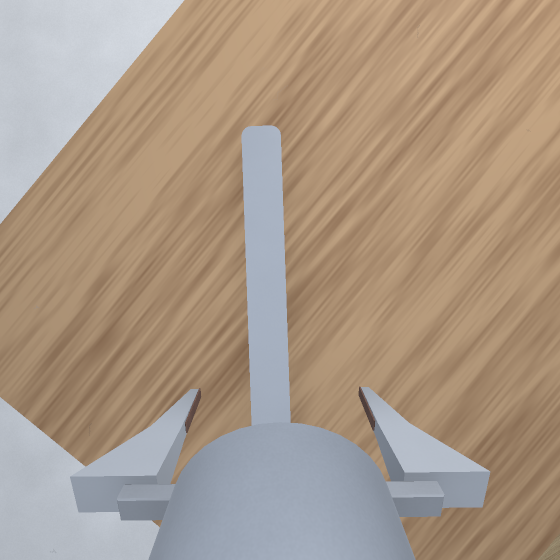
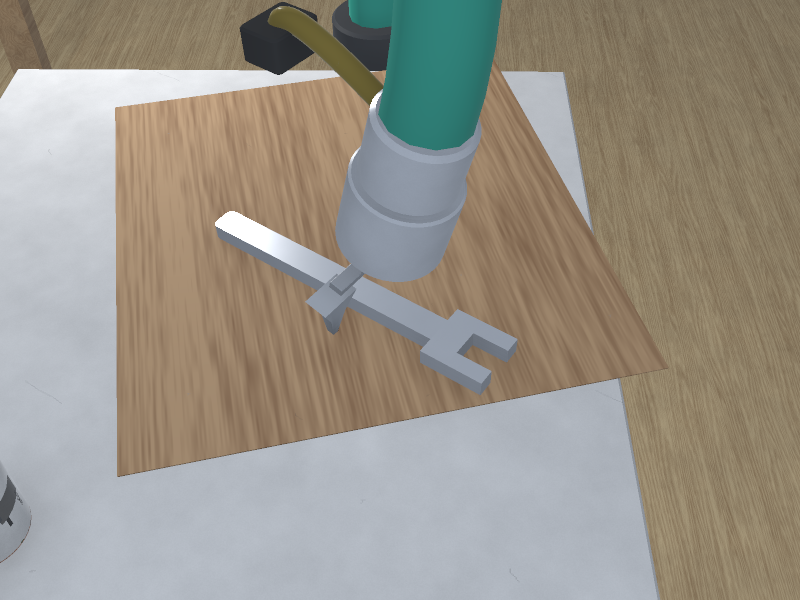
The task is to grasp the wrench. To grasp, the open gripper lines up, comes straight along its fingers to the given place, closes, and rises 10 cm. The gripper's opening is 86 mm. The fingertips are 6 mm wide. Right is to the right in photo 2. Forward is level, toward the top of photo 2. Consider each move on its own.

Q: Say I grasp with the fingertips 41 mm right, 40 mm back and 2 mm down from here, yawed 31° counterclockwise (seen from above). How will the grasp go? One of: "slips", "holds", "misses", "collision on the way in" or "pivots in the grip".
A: pivots in the grip

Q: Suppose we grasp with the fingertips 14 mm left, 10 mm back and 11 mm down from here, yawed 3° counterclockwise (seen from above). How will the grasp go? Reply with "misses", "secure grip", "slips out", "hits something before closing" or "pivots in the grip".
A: hits something before closing

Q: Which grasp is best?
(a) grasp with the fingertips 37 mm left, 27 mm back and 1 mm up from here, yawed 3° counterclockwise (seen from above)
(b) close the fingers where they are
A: (b)
